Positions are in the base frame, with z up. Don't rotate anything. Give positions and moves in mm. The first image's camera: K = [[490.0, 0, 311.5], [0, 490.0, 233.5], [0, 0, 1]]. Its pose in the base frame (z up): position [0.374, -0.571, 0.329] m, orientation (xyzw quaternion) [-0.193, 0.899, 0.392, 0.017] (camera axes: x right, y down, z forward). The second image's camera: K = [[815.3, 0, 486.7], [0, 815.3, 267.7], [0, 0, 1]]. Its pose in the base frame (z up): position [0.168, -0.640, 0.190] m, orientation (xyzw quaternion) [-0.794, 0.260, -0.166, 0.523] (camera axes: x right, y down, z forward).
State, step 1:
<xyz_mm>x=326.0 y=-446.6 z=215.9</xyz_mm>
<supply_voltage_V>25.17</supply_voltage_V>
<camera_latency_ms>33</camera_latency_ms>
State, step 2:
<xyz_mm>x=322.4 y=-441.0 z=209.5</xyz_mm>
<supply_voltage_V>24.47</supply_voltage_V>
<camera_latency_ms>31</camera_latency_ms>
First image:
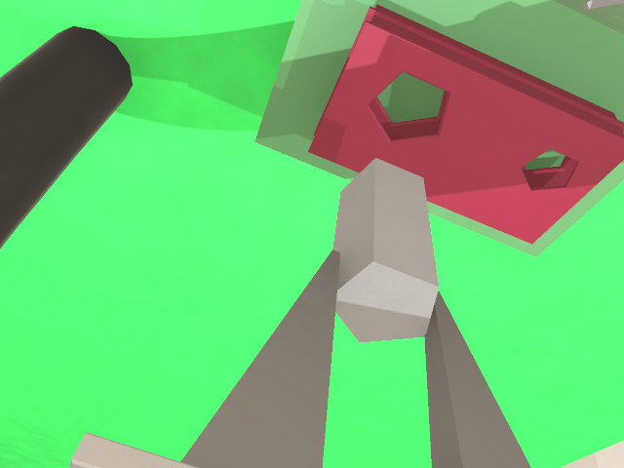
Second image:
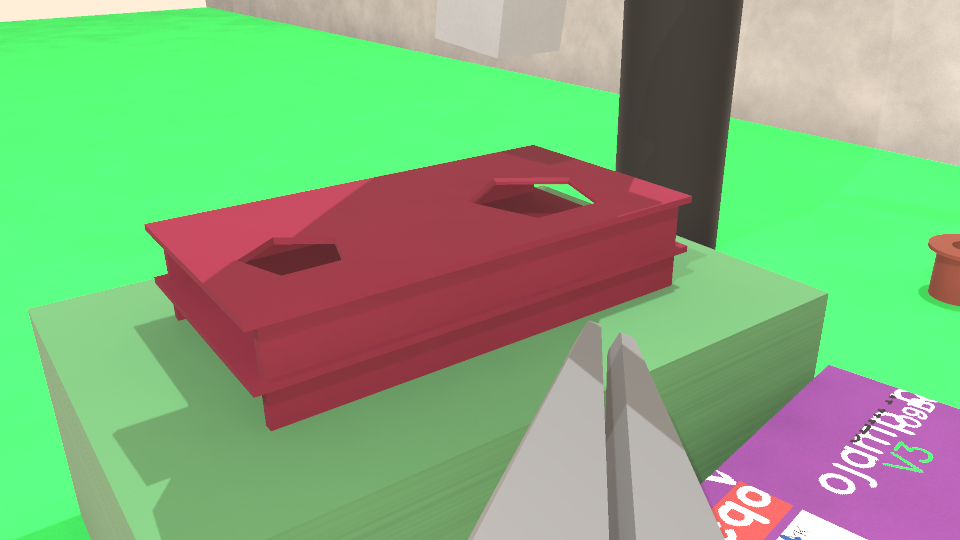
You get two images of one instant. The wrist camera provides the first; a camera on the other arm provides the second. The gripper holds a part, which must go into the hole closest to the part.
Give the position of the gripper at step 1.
x=326.0 y=-446.6 z=215.9
